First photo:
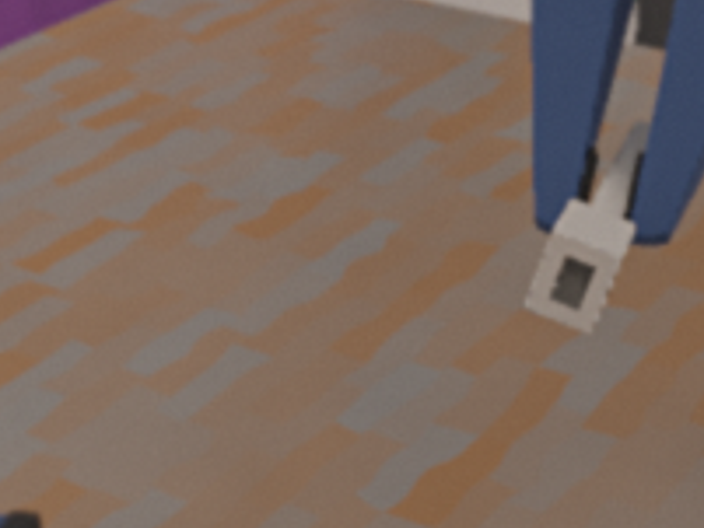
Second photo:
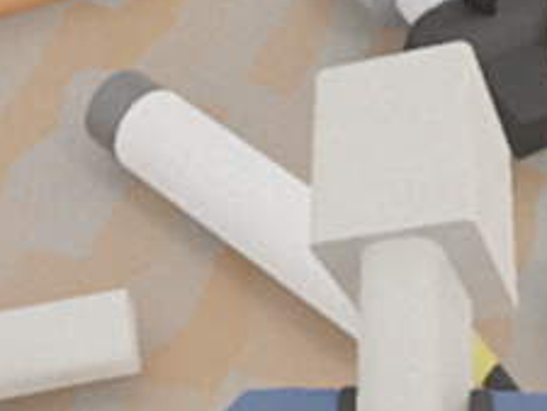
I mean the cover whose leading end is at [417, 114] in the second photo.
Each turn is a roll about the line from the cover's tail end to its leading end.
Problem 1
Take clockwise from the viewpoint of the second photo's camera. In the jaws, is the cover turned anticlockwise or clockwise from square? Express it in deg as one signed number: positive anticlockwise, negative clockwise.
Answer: 17
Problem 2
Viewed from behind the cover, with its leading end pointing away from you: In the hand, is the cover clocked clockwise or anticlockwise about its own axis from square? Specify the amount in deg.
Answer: 17° anticlockwise
